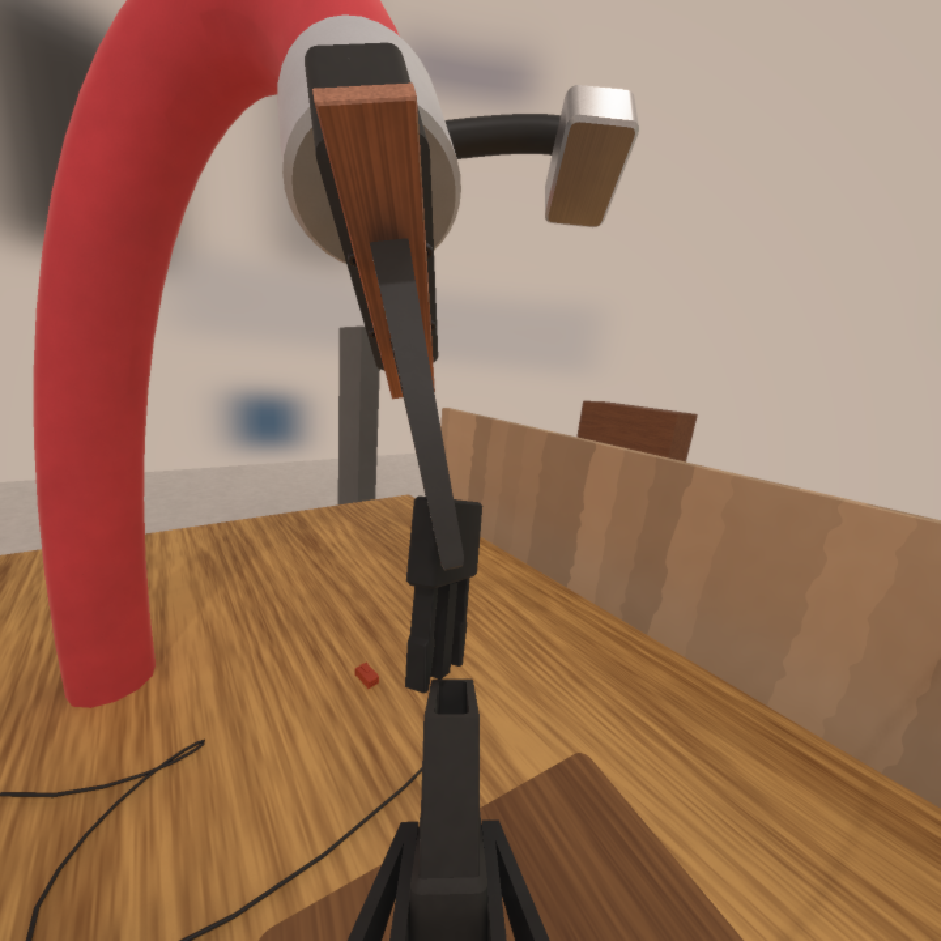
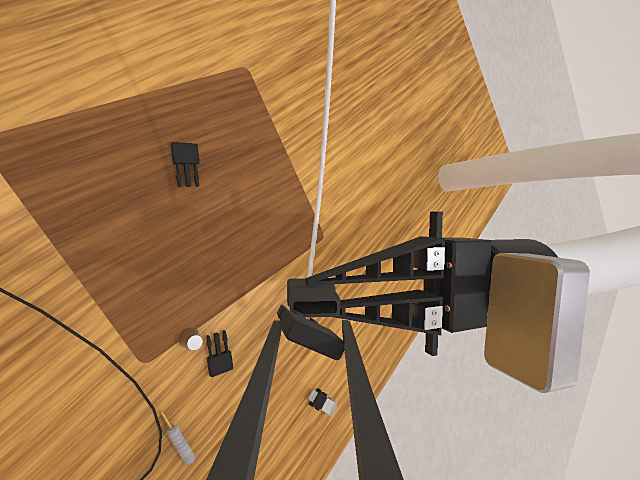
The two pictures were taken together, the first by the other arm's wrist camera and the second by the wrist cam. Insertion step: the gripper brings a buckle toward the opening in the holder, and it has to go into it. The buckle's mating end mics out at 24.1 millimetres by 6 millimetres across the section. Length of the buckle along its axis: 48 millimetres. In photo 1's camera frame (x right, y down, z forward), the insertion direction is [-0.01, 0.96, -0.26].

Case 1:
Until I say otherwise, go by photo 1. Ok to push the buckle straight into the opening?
No. Tilt the buckle's tail end 3.9° to the left and 9.9° away from the viewer, pivoting on its tip. Twist it 27.1° anticlockwise, as seen from its tail end. Shift the buckle 4.3 mm to the right and 11.9 mm toward the viewer. Then guide it straight in.
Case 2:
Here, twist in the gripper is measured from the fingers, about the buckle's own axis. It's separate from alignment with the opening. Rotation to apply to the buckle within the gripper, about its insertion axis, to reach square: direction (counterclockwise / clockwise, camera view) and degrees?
counterclockwise, 27.0°
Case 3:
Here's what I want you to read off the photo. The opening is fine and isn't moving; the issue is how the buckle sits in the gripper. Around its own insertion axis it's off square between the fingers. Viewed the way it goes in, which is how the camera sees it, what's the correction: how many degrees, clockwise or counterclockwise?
27.0 degrees counterclockwise
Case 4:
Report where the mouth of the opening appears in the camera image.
(452, 695)
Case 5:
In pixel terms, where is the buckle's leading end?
(436, 674)
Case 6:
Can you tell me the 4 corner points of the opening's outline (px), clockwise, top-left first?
(438, 681), (466, 680), (469, 714), (434, 714)
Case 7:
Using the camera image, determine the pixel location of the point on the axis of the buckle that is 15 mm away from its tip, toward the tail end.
(441, 618)
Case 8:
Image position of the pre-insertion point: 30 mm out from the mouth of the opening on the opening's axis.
(454, 568)
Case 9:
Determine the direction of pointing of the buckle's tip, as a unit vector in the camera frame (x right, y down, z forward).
[-0.08, 0.99, -0.10]
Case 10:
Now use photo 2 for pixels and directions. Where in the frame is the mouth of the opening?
(315, 307)
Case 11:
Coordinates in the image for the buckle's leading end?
(295, 316)
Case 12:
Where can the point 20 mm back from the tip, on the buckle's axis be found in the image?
(303, 325)
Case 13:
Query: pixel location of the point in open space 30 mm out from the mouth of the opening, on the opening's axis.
(320, 324)
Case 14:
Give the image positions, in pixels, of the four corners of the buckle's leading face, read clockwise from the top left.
(281, 304), (313, 319), (309, 328), (276, 313)
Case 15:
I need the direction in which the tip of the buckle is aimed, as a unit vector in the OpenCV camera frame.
[-0.27, 0.00, 0.96]
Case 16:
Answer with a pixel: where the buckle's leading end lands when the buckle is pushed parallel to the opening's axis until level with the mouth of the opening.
(295, 315)
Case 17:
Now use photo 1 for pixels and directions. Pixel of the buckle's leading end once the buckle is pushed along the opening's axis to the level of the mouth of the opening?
(435, 682)
